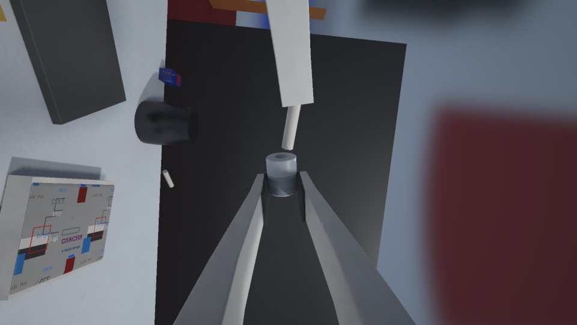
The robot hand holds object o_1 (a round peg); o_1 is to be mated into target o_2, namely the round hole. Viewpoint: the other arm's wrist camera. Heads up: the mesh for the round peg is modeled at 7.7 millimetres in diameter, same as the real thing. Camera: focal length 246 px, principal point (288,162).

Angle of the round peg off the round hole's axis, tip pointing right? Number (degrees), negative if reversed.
-12.2
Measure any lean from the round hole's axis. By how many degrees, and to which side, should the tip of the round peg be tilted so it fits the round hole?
12.2° to the right
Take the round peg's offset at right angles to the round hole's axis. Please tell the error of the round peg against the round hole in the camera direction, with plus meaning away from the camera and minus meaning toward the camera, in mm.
+10.3 mm
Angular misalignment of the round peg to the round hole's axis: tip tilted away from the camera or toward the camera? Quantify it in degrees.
Away, 0.6 degrees
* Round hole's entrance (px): (281,156)
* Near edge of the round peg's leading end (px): (287,150)
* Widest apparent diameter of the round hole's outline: 13 px
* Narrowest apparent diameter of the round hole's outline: 4 px
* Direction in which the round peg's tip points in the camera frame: [-0.17, 0.93, 0.32]
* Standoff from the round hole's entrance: 2.2 mm
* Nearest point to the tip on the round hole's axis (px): (280,153)
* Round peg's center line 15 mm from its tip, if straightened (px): (286,125)
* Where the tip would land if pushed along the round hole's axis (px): (287,151)
